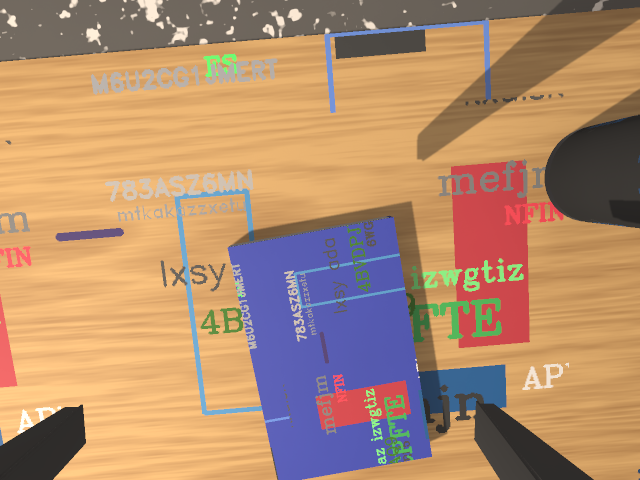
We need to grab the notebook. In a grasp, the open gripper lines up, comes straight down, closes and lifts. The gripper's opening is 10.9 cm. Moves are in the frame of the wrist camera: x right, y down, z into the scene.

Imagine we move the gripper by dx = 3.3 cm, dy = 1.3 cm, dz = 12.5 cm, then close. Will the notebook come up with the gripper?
No.
